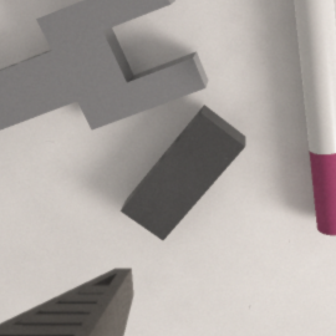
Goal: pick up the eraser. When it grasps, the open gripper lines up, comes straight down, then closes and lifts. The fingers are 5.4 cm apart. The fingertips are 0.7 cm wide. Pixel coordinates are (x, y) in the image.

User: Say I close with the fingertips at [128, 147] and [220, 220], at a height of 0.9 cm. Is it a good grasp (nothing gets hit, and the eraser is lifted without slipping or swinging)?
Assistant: Yes.
